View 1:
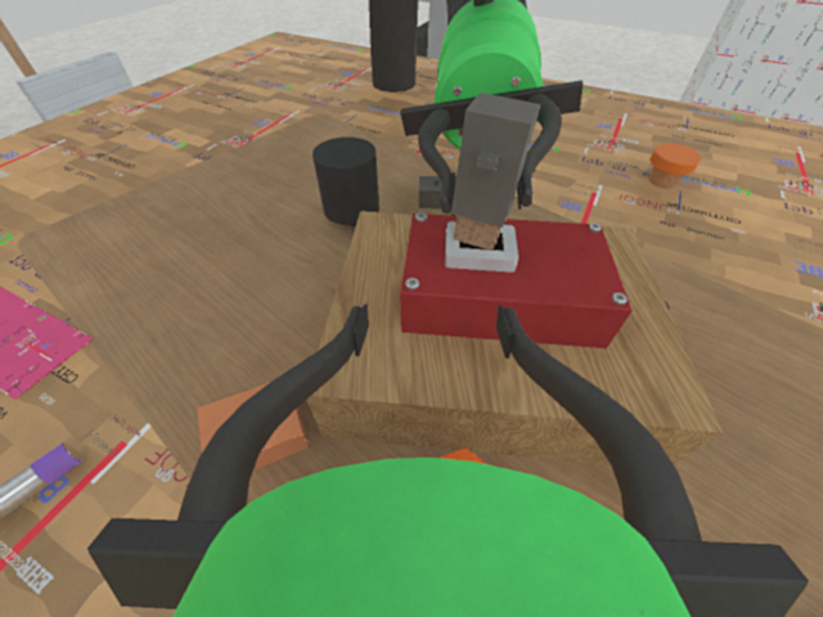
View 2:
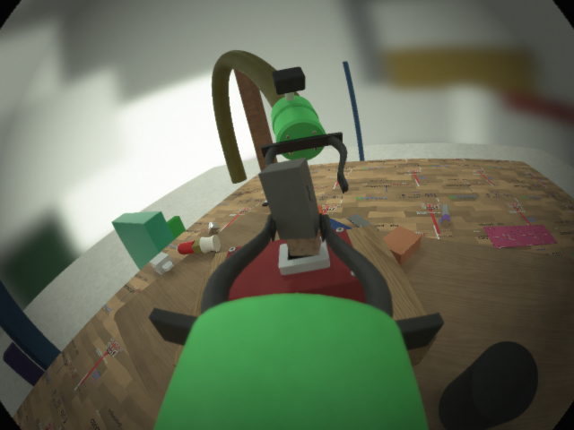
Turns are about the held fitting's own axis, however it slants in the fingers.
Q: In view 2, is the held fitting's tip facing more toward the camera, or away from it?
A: away
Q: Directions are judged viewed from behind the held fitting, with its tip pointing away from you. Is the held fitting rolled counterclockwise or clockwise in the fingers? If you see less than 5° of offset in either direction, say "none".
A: clockwise
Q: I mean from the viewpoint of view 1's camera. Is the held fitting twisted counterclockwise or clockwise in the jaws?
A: clockwise
